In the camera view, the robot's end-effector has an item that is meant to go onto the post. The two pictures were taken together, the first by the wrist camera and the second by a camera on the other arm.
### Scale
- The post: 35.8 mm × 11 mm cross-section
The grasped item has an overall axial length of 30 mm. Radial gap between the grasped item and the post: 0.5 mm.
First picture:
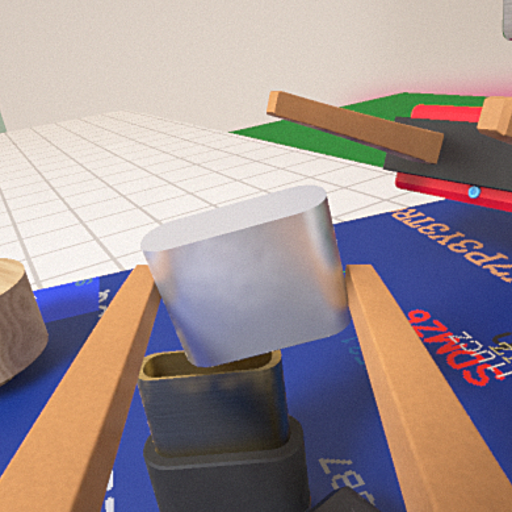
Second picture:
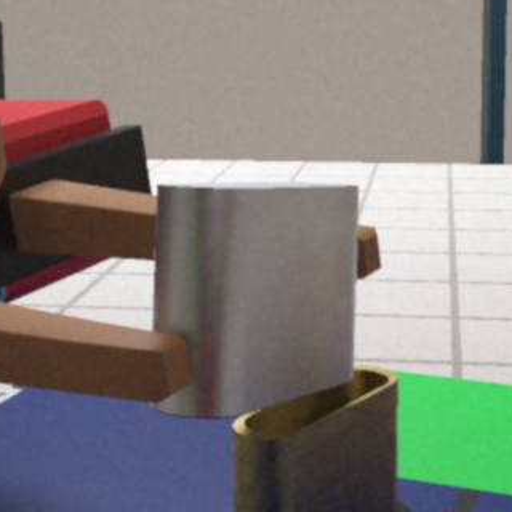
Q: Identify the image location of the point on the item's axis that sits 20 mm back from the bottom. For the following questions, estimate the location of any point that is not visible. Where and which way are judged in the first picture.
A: (245, 259)
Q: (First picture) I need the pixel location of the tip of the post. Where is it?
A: (207, 361)
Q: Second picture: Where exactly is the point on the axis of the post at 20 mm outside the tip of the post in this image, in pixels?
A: (319, 277)
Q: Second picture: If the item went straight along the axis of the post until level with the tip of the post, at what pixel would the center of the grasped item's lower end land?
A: (258, 431)
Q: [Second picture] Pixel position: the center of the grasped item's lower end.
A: (258, 390)
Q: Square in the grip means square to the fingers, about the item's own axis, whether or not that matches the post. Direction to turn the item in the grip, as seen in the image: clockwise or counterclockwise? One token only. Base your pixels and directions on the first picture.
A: clockwise
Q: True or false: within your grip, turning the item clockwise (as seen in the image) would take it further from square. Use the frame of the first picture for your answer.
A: False
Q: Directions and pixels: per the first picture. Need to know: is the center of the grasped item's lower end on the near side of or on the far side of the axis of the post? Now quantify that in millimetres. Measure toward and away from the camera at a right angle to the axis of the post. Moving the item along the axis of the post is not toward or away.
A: 1.9 mm to the near side
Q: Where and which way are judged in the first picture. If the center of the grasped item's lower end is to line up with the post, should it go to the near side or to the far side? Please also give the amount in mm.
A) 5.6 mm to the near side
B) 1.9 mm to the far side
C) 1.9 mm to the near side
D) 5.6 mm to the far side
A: B
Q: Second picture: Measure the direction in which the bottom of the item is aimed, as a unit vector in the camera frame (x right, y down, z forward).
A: [-0.03, 1.00, -0.02]
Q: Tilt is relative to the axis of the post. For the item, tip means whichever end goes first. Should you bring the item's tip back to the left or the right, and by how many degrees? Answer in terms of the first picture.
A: The left, 8°
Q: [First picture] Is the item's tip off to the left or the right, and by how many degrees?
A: The right, 8°
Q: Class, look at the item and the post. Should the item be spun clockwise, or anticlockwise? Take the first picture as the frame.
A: clockwise
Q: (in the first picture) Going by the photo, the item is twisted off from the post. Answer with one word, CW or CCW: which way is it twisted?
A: CCW
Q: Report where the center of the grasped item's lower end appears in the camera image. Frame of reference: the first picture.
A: (268, 332)
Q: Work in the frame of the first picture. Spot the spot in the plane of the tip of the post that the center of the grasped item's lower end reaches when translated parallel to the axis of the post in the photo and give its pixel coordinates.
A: (271, 354)
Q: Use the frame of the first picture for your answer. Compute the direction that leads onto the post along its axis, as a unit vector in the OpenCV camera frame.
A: [0.12, 0.89, 0.43]
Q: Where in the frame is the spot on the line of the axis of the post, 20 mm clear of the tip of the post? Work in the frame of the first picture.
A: (193, 288)
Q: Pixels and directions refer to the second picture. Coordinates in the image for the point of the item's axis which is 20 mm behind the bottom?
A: (262, 254)
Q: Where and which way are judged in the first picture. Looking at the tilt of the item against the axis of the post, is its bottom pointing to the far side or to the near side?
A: Far side
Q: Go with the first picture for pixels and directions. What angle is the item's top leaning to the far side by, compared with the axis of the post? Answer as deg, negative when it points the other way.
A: -2
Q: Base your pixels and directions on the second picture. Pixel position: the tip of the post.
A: (320, 399)
